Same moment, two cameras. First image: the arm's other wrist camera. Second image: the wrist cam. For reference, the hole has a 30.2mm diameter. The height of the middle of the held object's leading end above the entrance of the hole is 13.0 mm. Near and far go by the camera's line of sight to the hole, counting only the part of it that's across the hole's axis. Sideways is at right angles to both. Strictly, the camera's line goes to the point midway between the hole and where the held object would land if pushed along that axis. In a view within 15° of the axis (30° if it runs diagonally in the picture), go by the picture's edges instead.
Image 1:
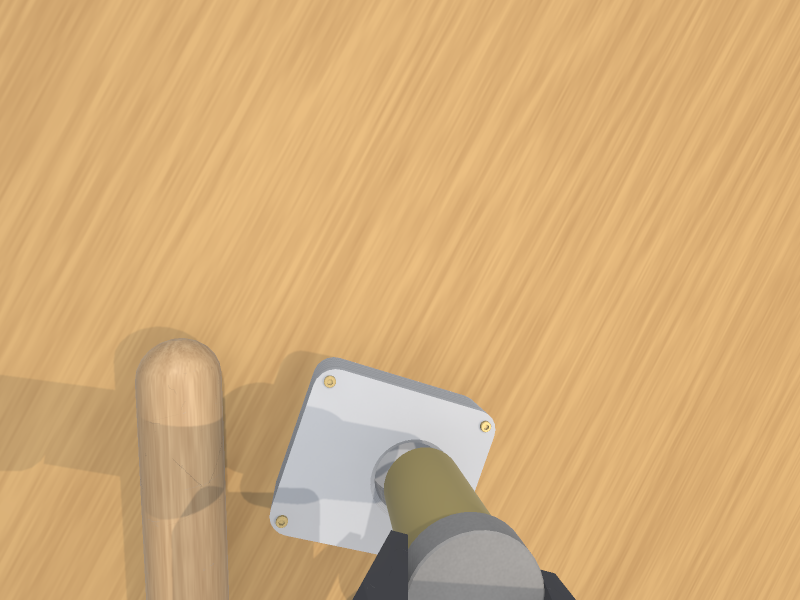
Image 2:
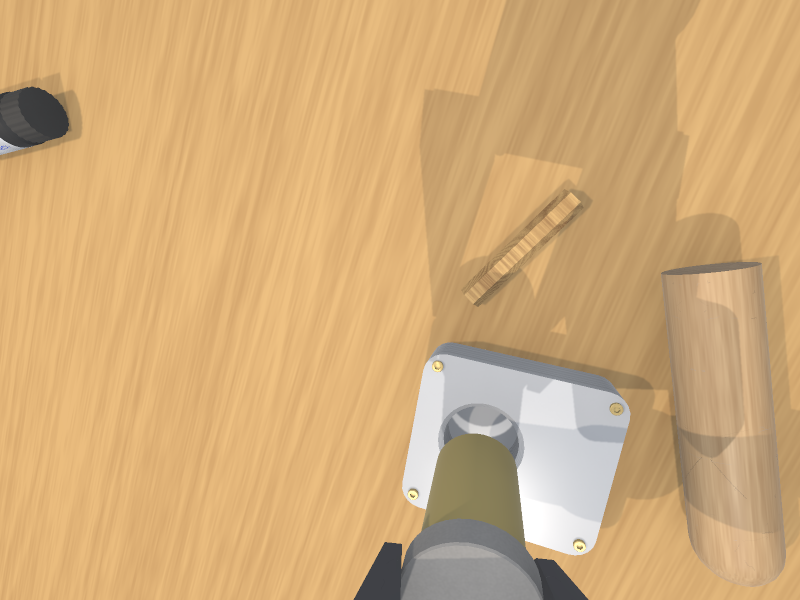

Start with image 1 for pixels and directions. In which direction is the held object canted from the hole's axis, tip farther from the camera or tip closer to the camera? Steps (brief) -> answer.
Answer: Tip at [423, 486]
50 mm back along its center line: [463, 576]
If it were straight, that would be at [468, 584]
The difference has a component of 9.6 px closer to the camera
At about 3.39 px/mm, that's 9.6 / 3.39 = 2.8 mm
Its back end leans asin(2.8 / 50) = 3° that way, so its tip points farther from the camera
So: farther
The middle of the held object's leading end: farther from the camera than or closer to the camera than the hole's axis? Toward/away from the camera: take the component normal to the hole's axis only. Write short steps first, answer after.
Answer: Image 1: tip at [423, 486], hole at [411, 480]
Image 2: tip at [476, 470], hole at [480, 444]
Let g be the gap along the axis, d the offset away from image 1's camera, and s the offset to the right in image 1
s ≈ 2.9 mm
In image 1 it looks 3.7 mm out along the axis: 0.51 g + 0.86 d - 0.01 s = 3.7
In image 2 it looks 9.7 mm out along the axis: 0.44 g - 0.71 d + 0.55 s = 9.7
Solving: g = 13.0 mm, d = -3.4 mm
So: closer
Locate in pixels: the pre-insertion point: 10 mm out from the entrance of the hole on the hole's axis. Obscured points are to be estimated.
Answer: [417, 493]
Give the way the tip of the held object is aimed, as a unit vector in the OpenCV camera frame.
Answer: [-0.16, -0.04, 0.99]
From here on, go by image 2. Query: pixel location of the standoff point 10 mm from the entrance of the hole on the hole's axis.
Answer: [478, 455]
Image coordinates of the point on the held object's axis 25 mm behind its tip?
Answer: [473, 514]
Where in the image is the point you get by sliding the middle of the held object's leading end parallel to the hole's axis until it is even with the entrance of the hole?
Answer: [478, 454]
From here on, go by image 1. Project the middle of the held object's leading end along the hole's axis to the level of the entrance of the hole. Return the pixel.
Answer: [415, 469]
